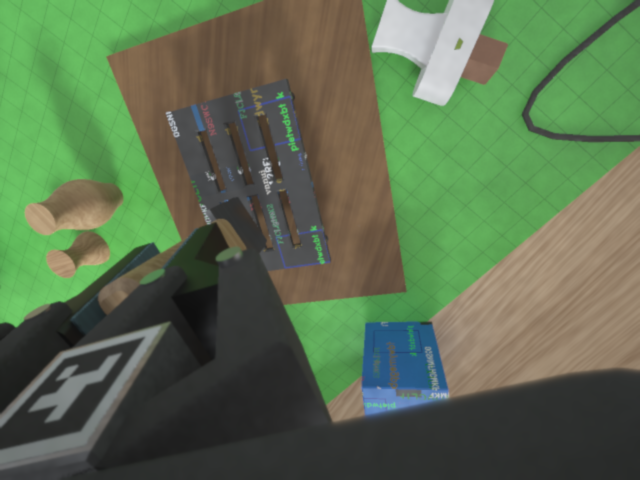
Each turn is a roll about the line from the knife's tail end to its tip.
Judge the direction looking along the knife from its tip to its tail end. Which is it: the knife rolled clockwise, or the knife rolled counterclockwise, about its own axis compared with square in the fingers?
Clockwise

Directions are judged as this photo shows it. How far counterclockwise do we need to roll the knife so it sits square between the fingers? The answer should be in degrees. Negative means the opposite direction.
-13

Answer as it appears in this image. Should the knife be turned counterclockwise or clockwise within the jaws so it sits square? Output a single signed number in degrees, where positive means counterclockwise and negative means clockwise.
-13

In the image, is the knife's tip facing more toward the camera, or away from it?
Away
